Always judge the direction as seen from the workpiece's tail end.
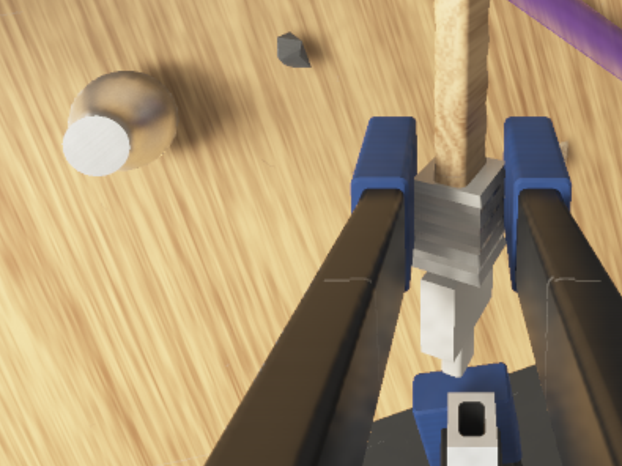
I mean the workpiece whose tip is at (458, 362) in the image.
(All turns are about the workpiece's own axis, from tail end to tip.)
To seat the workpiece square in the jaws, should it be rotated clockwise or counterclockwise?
Counterclockwise
